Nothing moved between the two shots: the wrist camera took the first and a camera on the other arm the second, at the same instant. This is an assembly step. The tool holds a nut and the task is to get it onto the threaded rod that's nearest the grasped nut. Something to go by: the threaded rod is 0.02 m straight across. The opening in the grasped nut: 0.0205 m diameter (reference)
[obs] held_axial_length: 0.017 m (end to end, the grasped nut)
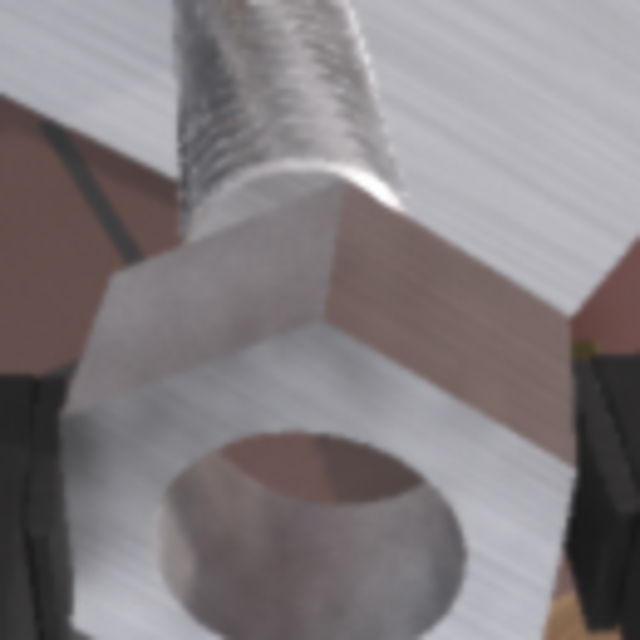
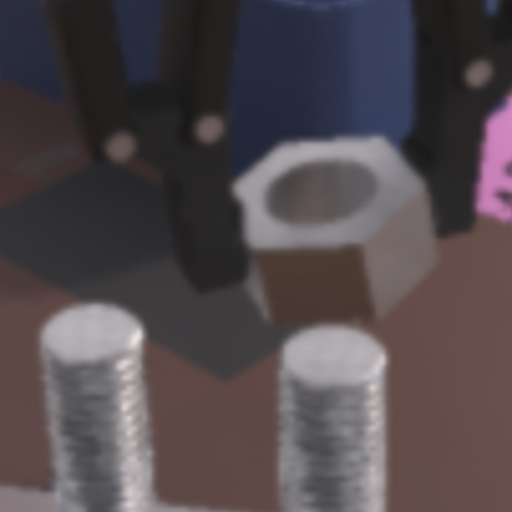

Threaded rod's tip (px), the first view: (299, 265)
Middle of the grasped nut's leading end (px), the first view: (333, 398)
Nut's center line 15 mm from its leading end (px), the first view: (311, 535)
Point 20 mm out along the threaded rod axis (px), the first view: (320, 414)
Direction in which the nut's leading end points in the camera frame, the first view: [0.19, -0.58, 0.79]
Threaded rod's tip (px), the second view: (331, 354)
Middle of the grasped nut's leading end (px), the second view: (336, 268)
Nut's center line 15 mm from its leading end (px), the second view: (321, 200)
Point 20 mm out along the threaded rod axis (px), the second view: (331, 262)
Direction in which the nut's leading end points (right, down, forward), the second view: [0.23, 0.83, 0.51]
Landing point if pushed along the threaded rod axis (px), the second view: (337, 352)
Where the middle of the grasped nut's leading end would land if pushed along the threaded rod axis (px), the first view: (313, 262)
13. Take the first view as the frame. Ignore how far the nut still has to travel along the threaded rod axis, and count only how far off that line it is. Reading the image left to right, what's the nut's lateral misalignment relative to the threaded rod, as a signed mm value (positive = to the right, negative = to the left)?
+1 mm
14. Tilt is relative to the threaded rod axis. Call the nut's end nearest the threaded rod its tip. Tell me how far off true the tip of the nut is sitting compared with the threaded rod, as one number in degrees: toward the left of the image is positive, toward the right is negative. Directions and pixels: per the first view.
-10°
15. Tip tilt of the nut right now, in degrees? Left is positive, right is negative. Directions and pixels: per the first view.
-10°
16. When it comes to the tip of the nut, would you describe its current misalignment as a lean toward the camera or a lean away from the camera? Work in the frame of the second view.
Away
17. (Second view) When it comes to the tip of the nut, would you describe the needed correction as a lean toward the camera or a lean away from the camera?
Toward
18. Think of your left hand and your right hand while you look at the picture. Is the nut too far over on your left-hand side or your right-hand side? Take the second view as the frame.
It's too far over on the right-hand side.
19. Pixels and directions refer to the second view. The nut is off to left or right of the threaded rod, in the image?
Right
